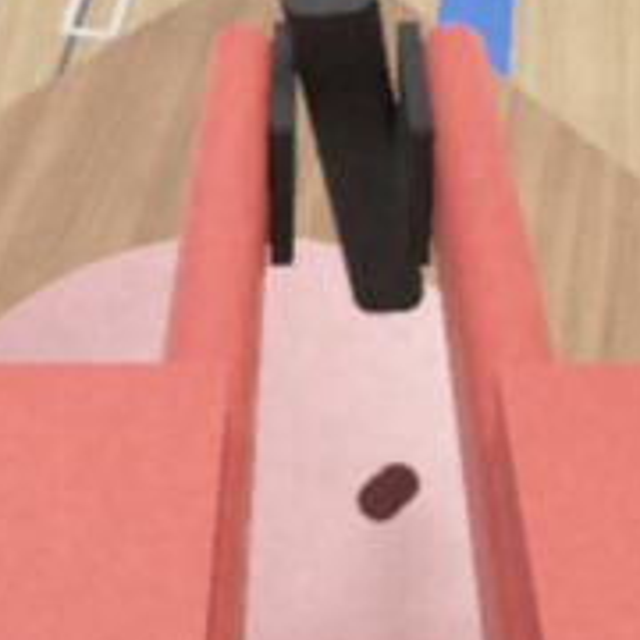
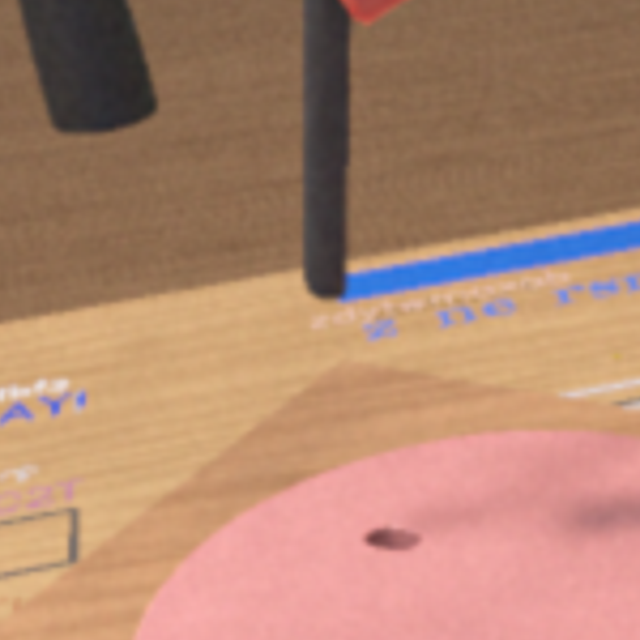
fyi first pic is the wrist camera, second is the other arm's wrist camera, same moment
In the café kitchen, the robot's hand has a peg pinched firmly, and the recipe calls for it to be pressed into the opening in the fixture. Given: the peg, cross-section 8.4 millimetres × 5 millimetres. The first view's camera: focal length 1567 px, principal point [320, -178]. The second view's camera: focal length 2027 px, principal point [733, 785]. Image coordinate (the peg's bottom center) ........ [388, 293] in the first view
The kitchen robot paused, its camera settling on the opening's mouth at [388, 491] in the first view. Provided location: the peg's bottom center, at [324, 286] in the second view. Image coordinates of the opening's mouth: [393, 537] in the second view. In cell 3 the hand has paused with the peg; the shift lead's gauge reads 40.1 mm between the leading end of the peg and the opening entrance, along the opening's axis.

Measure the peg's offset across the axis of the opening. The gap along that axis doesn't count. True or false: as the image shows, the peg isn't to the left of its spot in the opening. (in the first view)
False
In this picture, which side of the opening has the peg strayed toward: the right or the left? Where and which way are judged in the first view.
It has strayed toward the left.
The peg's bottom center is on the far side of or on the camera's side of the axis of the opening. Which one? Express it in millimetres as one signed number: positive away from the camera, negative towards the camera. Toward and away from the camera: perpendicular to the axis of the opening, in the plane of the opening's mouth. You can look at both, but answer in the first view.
1.7
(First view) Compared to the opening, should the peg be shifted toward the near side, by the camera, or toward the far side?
Toward the near side, 1.7 mm.
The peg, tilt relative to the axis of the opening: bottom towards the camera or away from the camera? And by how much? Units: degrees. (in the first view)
away, 12°
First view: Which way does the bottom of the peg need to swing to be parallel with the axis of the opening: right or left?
left
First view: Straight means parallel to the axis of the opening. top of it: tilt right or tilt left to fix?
right
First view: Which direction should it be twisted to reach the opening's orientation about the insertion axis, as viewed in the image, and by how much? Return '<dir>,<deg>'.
counterclockwise,42
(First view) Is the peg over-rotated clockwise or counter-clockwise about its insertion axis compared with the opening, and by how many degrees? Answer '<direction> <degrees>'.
clockwise 42
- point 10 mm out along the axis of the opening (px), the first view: [390, 449]
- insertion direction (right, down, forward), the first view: [0.01, 0.79, 0.62]
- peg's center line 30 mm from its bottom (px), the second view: [326, 65]
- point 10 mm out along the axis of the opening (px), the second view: [379, 478]
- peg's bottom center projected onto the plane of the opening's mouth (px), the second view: [382, 543]
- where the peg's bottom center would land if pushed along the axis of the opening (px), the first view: [382, 478]
